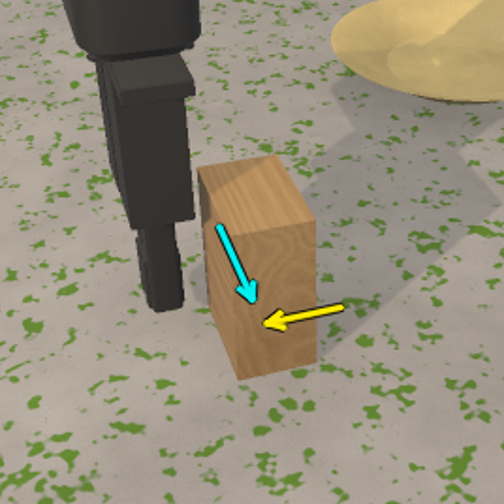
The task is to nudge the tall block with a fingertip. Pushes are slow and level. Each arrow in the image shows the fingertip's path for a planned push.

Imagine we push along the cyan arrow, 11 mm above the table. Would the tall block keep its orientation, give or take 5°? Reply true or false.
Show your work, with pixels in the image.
The push goes from (219, 227) to (252, 299).
In the image, it goes mostly down.
The center of mass is at (257, 266). Projected to the push's height, it's at (259, 312).
The push's line passes through the center of mass.
Pushing down, through the center of mass, slides it with almost no turn.
Answer: true
